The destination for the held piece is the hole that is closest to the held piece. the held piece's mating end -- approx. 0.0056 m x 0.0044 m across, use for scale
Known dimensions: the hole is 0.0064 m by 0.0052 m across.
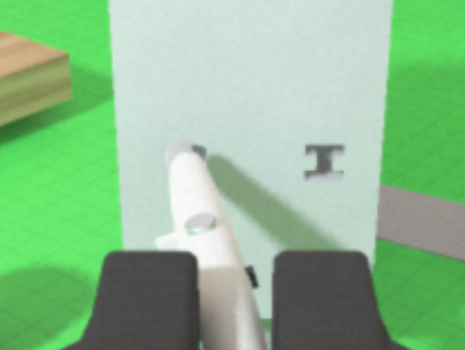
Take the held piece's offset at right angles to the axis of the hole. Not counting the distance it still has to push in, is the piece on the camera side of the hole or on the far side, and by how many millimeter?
On the camera side, 4.5 mm.

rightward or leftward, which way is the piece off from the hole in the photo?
leftward

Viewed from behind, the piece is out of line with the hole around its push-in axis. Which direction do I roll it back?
Clockwise

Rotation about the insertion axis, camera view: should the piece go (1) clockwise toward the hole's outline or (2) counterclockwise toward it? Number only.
1

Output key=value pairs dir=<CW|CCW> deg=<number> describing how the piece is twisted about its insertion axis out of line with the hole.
dir=CCW deg=15

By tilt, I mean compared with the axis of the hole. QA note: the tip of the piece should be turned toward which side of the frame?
Right

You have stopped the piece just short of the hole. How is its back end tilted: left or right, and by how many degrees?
Right, 9°

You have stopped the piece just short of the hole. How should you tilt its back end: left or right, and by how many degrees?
Left, 9°

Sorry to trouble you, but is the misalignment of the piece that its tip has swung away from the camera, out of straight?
Yes
